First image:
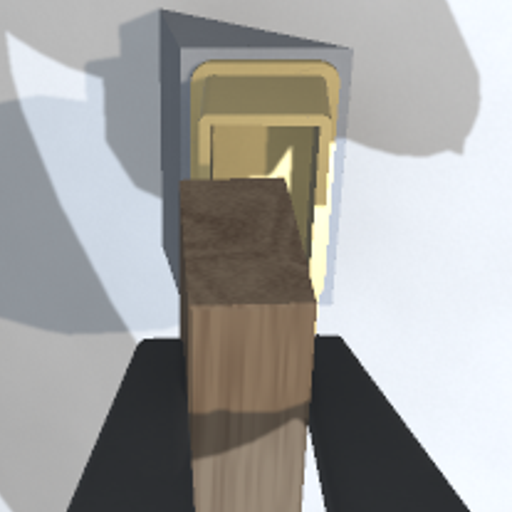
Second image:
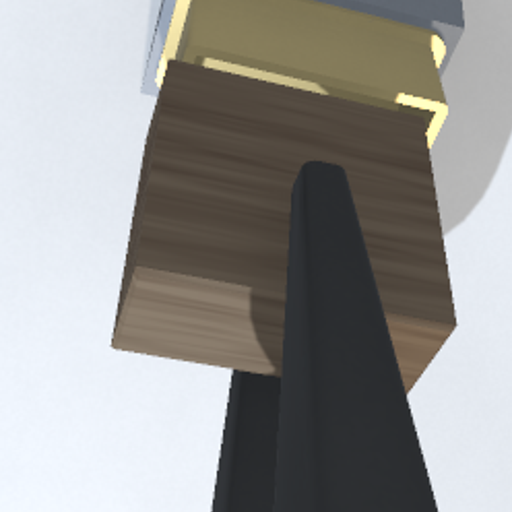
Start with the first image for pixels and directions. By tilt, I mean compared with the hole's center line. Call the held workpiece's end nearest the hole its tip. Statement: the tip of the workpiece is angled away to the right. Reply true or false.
false
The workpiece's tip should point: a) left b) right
b
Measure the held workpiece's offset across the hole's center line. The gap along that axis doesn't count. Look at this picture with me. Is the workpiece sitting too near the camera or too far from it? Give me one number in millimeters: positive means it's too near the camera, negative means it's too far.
-4.4 mm
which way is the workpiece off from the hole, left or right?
left
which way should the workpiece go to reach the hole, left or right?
right
